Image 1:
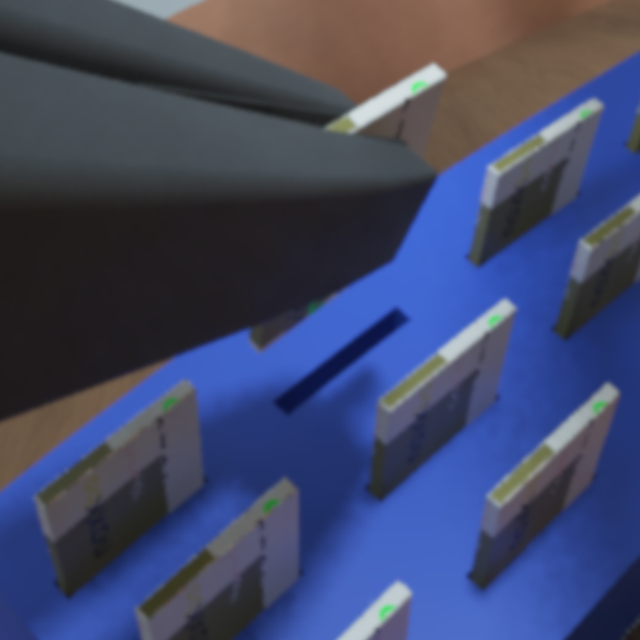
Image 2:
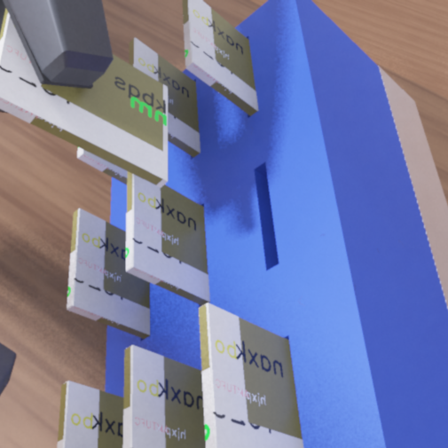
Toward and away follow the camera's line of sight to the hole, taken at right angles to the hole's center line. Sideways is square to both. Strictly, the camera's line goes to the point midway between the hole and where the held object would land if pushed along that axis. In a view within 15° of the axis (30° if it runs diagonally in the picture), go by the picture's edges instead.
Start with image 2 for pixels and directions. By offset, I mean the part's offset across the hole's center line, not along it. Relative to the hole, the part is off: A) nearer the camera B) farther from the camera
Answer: B
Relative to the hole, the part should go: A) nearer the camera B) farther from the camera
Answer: A
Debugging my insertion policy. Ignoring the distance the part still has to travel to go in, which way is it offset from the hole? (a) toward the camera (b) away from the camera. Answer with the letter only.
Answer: b
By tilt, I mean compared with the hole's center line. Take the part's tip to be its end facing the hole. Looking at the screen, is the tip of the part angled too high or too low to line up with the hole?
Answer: Too high
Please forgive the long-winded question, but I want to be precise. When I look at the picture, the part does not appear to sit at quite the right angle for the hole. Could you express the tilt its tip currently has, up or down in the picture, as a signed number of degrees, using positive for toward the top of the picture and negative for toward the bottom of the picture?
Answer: +3.6°
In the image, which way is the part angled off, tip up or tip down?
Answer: Tip up
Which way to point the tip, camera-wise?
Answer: Away from the camera.
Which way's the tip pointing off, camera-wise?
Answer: Toward the camera.
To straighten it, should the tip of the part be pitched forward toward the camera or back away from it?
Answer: The tip should be pitched back away from the camera.
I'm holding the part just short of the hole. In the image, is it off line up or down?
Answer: up
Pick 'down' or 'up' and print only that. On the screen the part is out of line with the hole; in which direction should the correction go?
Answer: down
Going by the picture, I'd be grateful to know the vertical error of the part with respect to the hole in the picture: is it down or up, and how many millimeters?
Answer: Up, 2.4 mm
